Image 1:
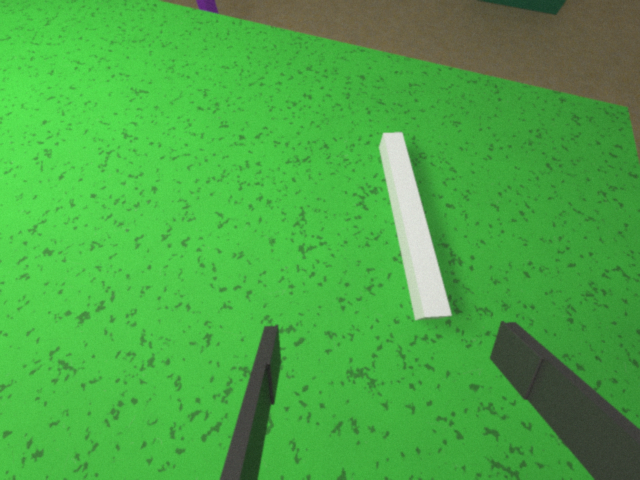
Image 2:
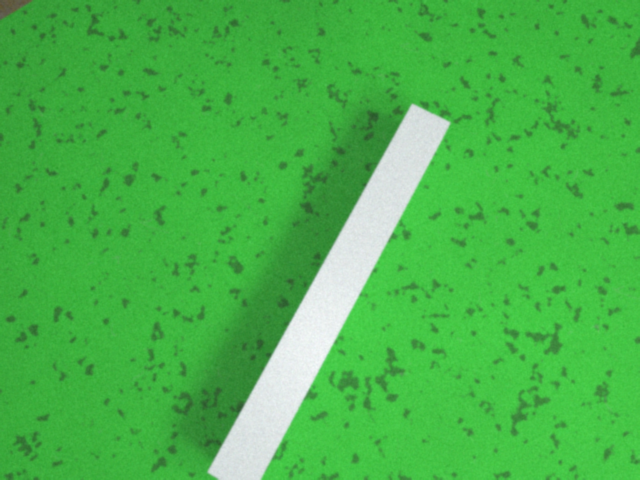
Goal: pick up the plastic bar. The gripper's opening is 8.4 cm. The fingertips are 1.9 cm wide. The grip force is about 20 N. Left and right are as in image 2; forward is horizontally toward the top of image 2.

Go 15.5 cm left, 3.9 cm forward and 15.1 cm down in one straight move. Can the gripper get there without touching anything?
No.
